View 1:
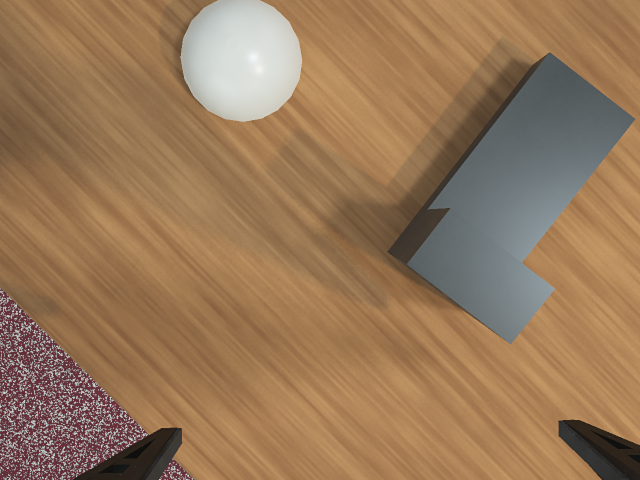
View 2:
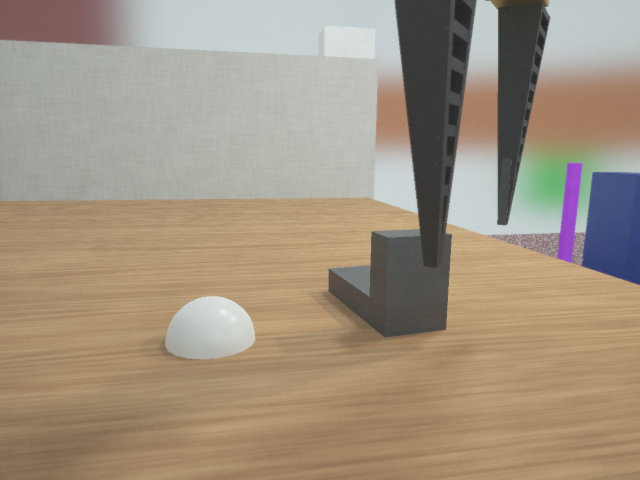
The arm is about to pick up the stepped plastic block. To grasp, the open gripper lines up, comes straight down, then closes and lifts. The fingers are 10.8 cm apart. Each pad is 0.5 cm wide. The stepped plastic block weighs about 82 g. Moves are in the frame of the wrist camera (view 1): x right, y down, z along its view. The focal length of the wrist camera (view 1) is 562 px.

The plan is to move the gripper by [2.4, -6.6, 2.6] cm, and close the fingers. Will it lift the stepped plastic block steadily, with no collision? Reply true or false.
false
